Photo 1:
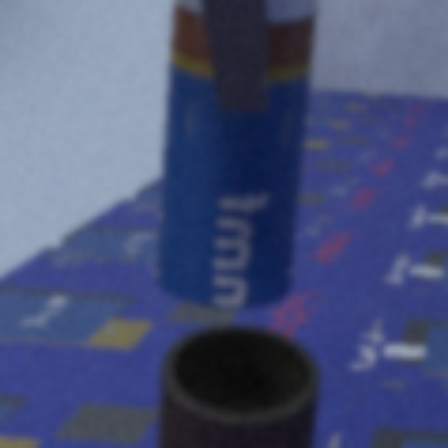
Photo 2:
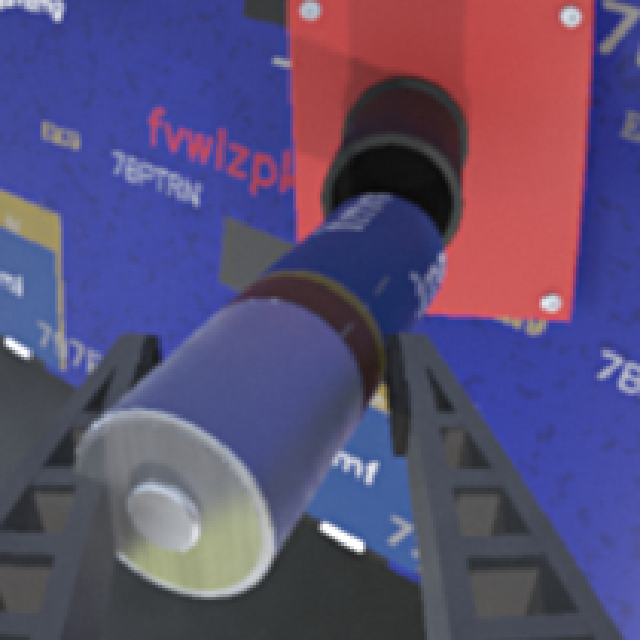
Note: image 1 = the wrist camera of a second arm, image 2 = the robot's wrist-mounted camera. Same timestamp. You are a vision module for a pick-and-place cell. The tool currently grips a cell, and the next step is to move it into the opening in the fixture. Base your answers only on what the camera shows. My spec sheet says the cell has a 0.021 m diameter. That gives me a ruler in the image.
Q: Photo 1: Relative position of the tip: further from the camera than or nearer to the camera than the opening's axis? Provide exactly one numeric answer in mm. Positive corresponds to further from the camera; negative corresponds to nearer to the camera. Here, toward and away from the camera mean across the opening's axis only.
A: +0.1

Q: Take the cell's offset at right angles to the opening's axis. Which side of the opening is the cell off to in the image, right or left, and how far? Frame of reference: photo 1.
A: Left, 3.9 mm

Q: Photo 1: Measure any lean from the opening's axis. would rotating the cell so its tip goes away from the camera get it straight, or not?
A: yes

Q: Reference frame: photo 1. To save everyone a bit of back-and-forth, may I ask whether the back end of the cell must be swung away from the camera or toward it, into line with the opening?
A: Toward
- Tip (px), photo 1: (222, 283)
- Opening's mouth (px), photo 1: (241, 369)
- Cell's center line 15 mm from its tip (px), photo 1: (230, 190)
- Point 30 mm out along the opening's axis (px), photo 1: (254, 207)
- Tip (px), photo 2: (382, 256)
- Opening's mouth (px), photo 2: (391, 203)
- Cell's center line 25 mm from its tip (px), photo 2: (330, 317)
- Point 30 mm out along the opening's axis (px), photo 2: (377, 266)
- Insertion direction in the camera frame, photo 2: [0.16, -0.51, 0.85]
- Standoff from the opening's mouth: 16.0 mm
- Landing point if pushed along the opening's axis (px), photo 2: (389, 224)
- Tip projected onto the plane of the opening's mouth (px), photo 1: (216, 367)

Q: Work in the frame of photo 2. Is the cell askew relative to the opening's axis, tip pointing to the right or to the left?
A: Right

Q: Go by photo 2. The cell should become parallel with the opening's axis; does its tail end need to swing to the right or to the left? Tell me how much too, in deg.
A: 12 degrees right
